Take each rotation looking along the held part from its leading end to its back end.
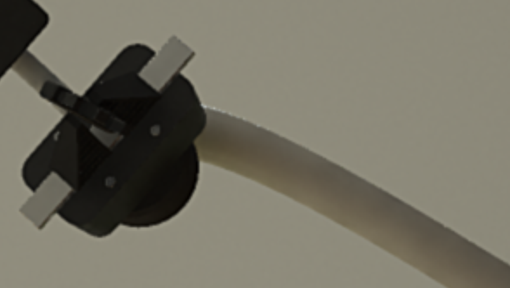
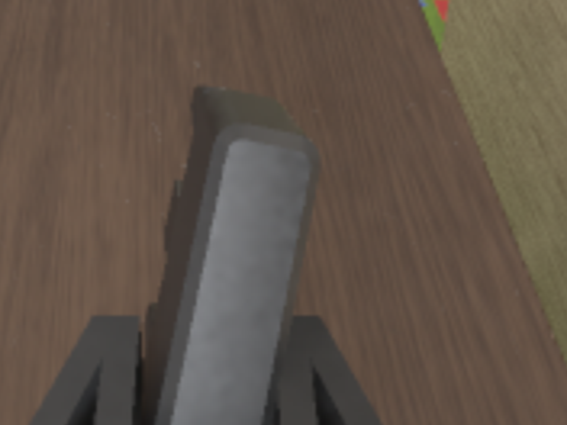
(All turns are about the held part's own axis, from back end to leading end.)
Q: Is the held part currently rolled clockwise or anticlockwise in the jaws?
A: Anticlockwise

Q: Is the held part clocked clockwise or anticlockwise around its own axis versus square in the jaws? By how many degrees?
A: Anticlockwise, 12°

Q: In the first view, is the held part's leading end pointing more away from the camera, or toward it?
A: Toward

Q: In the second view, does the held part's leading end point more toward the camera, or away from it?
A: Away
